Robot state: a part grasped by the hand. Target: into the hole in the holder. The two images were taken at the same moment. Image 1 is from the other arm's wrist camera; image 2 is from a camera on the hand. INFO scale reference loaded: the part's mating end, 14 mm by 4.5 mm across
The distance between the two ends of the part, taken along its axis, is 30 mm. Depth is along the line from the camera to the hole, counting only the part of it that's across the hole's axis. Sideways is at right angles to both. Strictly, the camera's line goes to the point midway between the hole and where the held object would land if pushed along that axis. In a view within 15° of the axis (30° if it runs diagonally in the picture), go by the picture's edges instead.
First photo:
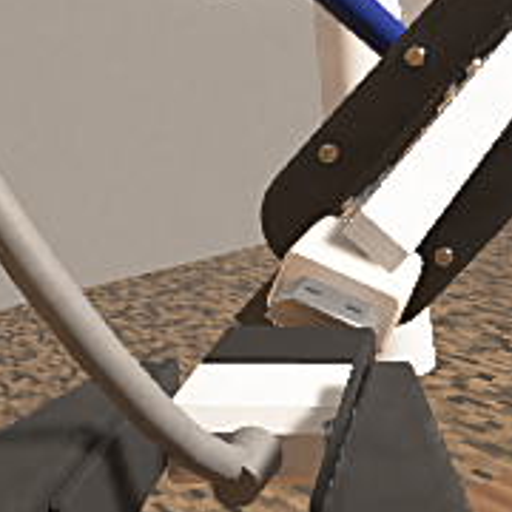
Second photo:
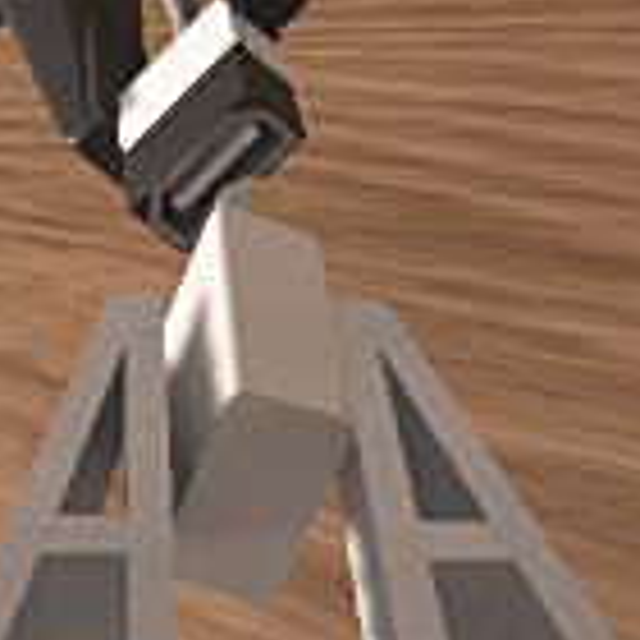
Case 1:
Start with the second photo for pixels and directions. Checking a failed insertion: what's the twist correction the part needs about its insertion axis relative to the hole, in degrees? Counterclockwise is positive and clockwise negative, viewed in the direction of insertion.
-23°

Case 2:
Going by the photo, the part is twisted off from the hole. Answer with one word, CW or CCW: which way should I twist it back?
CW

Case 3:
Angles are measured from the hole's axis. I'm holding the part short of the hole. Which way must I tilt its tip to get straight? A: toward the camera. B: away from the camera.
B

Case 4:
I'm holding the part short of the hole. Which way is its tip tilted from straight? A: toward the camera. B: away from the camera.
A

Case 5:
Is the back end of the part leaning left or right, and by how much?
Left, 2°

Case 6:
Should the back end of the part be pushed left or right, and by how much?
Right, 2°
